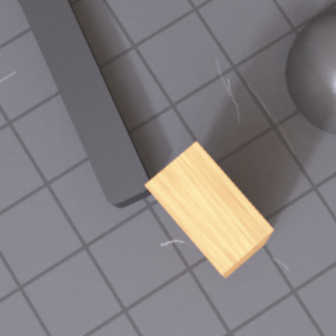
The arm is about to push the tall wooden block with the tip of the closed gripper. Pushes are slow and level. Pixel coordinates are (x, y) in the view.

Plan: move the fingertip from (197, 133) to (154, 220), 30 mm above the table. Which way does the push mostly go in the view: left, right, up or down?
down

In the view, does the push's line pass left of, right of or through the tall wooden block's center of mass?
Left of it

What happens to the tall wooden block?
It slides, and turns counterclockwise by about 50° (seen from above).
